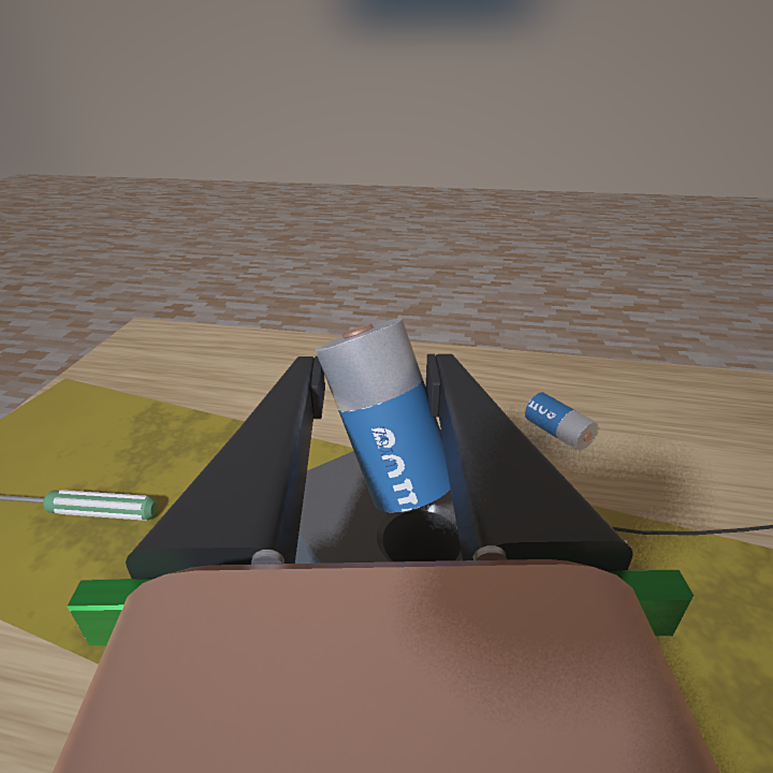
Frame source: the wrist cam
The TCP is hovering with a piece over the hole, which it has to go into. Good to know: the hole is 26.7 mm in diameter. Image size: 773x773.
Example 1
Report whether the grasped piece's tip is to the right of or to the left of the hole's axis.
Left

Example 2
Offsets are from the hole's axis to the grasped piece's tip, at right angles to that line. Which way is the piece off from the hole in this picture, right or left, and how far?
Left, 2.8 mm

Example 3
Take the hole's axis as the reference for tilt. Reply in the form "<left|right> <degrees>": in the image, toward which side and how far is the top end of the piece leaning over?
left 20.8

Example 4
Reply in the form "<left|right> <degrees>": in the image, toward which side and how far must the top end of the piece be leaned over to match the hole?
right 20.8

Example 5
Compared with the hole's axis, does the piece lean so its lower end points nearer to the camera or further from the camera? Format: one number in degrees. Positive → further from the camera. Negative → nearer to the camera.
-19.8

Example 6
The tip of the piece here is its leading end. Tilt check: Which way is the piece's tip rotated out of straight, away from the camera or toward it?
The tip is rotated 19.8° toward the camera.

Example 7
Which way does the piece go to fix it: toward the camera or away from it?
Away from the camera, 5.8 mm.
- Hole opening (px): (422, 535)
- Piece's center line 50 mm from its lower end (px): (358, 333)
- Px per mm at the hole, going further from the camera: 2.3
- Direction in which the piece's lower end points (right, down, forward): [0.34, 0.92, 0.20]
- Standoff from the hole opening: 26.2 mm
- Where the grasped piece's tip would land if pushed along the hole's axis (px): (413, 548)
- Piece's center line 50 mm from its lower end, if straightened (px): (420, 343)
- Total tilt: 28.4°
